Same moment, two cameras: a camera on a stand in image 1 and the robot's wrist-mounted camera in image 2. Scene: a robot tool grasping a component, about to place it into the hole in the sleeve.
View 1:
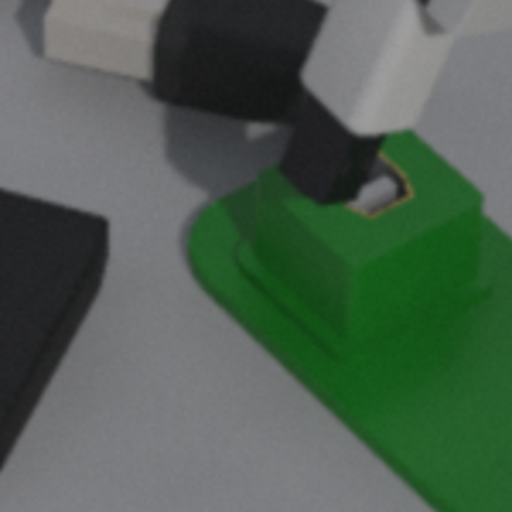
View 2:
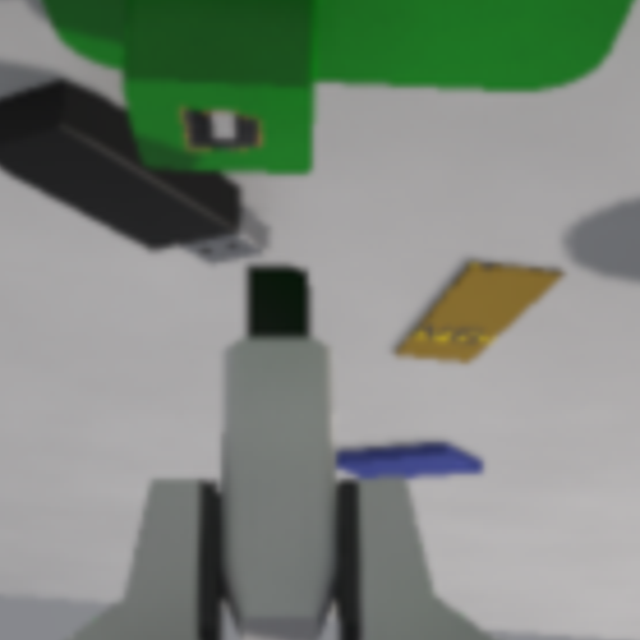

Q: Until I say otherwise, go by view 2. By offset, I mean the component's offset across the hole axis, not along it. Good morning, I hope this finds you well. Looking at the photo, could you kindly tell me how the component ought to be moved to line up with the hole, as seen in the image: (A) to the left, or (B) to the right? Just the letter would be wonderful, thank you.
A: A

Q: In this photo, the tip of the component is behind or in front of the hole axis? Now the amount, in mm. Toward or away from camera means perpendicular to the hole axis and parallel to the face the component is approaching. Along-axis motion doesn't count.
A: 13 mm behind

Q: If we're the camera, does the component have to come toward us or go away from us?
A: toward us

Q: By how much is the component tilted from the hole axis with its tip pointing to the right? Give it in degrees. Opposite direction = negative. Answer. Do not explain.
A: -2

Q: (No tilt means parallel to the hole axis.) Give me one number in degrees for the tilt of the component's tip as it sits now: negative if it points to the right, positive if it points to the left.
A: +2°

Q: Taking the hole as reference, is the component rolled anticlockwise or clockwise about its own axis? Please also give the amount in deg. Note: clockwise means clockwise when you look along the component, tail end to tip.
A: 0°

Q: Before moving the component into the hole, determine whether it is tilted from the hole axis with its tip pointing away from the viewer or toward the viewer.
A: away

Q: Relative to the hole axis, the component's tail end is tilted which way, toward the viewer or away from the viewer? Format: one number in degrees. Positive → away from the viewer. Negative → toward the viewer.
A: -22
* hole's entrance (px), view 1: [370, 186]
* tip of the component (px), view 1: [319, 186]
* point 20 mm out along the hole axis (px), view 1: [377, 62]
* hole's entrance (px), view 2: [222, 130]
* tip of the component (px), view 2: [278, 285]
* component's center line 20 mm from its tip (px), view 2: [278, 423]
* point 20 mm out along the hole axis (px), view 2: [211, 305]
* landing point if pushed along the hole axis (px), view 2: [283, 185]
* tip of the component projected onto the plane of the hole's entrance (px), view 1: [316, 263]
